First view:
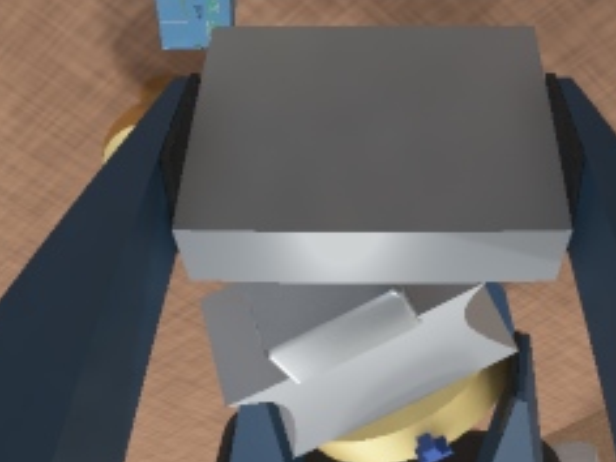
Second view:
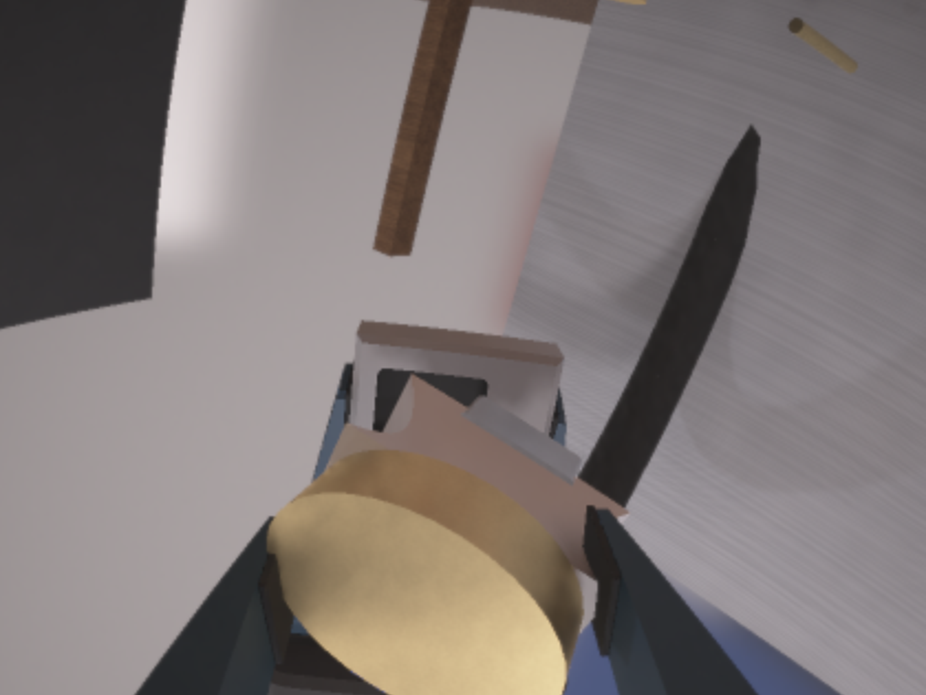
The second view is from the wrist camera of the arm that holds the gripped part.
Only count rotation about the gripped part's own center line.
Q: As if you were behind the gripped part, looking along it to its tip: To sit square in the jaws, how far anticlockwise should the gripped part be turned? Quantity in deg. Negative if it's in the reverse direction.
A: +28.3

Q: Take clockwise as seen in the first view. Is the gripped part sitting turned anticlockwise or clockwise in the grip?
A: anticlockwise

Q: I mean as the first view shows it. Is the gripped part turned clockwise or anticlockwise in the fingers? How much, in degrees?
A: anticlockwise, 28.3°
